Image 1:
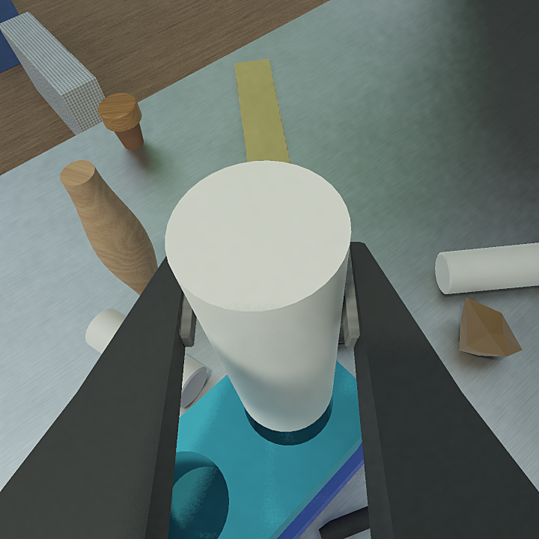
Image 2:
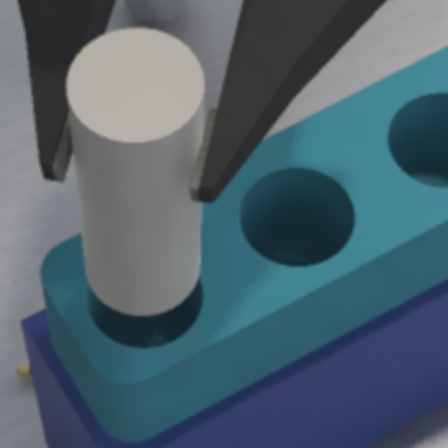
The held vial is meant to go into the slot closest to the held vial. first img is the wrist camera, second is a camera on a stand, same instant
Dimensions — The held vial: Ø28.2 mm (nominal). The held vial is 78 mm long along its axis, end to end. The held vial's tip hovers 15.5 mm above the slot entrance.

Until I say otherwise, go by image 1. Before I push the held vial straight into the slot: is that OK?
Yes. It's lined up and straight, so guide it straight in.
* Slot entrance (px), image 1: (288, 398)
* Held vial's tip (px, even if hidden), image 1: (285, 383)
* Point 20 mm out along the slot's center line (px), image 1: (285, 379)
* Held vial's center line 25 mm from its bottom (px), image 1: (280, 354)
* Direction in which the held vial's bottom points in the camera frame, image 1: [0.09, 0.53, 0.85]
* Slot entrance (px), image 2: (144, 295)
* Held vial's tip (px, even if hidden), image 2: (142, 266)
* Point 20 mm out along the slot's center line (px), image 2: (142, 257)
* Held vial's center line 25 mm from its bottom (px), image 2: (140, 214)
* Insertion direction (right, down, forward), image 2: [0.06, 0.44, 0.90]
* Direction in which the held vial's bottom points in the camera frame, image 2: [0.05, 0.43, 0.90]
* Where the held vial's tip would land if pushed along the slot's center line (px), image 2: (144, 295)
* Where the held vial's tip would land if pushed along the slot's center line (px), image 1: (288, 397)
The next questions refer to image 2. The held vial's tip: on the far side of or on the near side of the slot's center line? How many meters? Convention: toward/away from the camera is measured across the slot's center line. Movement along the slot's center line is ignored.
0.000 m
